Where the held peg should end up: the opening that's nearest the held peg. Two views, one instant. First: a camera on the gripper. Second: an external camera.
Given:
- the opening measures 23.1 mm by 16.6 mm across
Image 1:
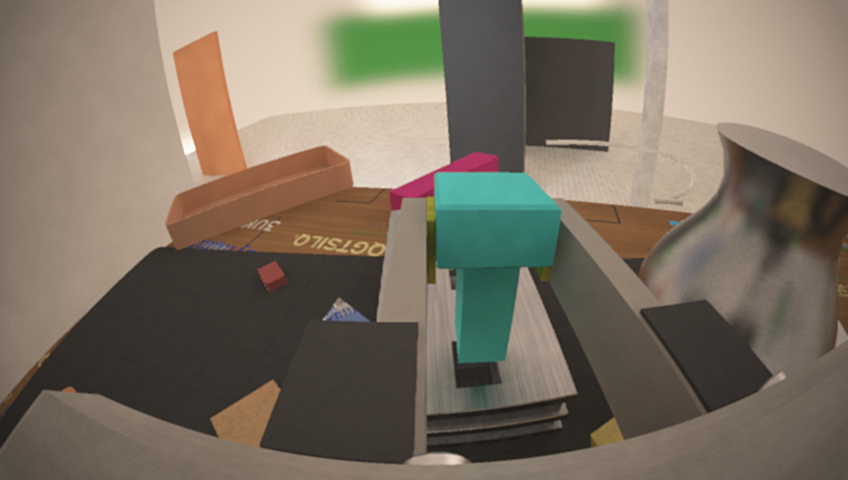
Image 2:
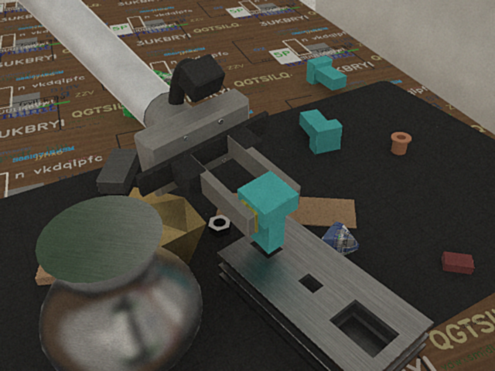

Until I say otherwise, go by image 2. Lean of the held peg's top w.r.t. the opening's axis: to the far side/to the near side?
near side
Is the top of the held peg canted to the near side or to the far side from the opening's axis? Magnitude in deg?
near side, 7 deg
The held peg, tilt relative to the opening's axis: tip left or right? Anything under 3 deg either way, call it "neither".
neither
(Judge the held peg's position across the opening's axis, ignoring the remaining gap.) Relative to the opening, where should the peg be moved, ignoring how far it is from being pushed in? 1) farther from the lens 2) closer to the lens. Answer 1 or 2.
1
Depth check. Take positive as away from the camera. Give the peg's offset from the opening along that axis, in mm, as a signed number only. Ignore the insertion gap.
-2.8
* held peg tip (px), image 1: (478, 339)
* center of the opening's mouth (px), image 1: (475, 361)
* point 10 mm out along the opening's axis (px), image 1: (475, 345)
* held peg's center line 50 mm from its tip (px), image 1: (489, 211)
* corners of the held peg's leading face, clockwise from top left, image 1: (454, 320), (495, 319), (505, 360), (458, 362)
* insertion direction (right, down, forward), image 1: [0.09, 0.86, 0.51]
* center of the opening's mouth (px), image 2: (266, 246)
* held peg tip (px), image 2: (267, 240)
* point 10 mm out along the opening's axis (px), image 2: (266, 237)
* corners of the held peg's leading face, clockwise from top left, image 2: (250, 236), (265, 227), (283, 243), (268, 254)
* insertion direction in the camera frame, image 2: [0.03, 0.78, 0.62]
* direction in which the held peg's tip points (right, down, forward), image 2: [0.02, 0.70, 0.71]
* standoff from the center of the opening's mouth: 9.9 mm
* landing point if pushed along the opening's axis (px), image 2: (267, 248)
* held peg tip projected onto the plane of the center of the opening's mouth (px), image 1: (477, 356)
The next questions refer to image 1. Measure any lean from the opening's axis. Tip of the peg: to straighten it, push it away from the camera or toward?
Away
